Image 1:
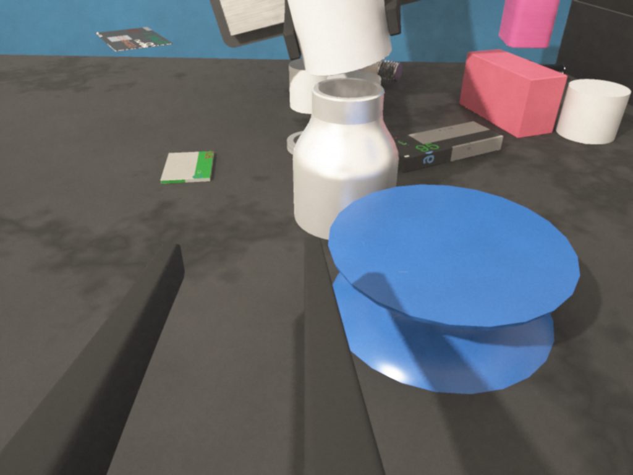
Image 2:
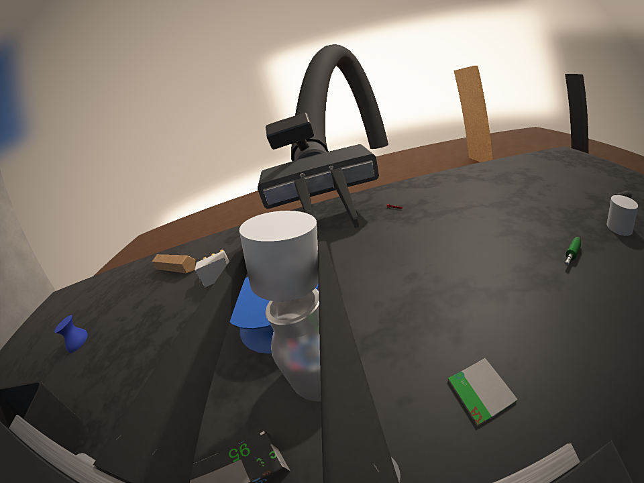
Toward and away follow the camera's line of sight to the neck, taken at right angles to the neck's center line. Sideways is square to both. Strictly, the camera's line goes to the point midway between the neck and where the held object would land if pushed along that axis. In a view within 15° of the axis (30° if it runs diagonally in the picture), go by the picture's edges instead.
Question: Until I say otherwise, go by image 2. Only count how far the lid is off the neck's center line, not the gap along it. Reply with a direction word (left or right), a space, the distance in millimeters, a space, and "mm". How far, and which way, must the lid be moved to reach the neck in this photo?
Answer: left 1.4 mm

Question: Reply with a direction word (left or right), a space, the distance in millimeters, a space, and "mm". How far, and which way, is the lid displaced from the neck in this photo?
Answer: right 1.4 mm

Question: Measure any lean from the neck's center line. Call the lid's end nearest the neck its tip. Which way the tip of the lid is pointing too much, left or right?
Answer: It points too much to the left.

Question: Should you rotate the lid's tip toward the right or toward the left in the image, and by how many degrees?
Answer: Toward the right, 13°

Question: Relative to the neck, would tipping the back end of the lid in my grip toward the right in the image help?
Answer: No

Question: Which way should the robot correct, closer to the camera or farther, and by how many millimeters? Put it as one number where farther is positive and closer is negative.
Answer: -3.0 mm

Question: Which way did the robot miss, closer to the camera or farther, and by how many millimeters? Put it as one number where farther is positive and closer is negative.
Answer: +3.0 mm
